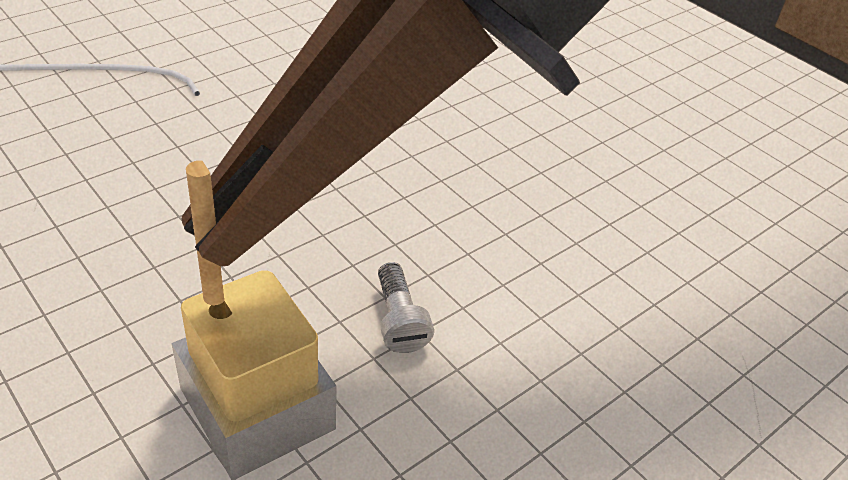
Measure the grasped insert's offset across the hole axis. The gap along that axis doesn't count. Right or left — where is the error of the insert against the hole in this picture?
Left

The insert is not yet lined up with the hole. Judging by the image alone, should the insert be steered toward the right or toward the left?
Toward the right

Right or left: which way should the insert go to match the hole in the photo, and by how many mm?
Right, 1.7 mm
